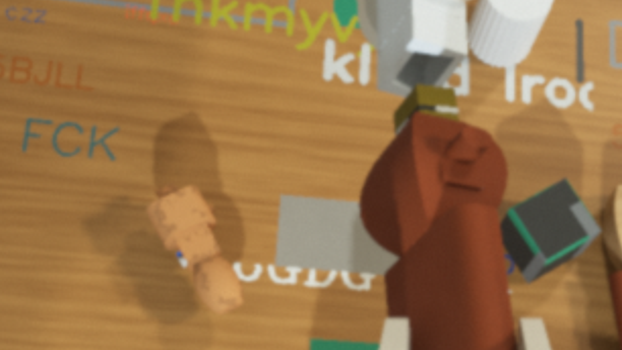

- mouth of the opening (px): (421, 72)
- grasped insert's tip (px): (421, 102)
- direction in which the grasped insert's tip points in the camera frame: [-0.11, -0.91, 0.41]
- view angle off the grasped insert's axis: 55°
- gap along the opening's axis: 6.3 mm
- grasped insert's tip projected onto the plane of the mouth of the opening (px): (420, 72)
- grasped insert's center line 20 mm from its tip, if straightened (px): (424, 201)
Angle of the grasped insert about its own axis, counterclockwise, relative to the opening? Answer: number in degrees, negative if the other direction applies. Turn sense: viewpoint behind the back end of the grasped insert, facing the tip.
-1
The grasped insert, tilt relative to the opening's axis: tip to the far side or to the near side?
near side
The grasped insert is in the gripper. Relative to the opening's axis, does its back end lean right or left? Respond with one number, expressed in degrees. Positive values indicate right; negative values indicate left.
4
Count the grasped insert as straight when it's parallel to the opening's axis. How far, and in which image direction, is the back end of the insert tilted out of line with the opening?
4° to the right
